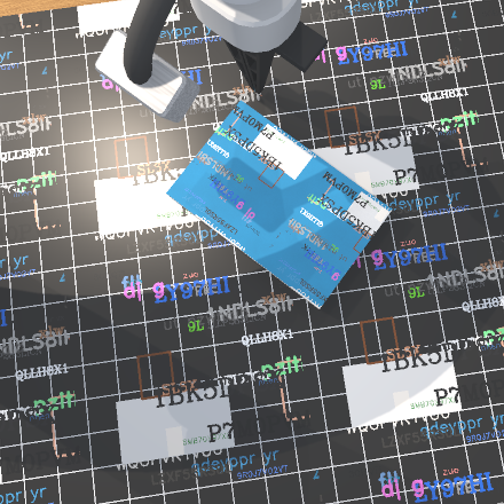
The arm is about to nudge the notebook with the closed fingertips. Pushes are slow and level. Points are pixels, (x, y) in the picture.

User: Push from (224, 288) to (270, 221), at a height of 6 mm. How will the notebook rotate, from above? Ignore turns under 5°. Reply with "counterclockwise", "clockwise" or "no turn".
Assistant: no turn
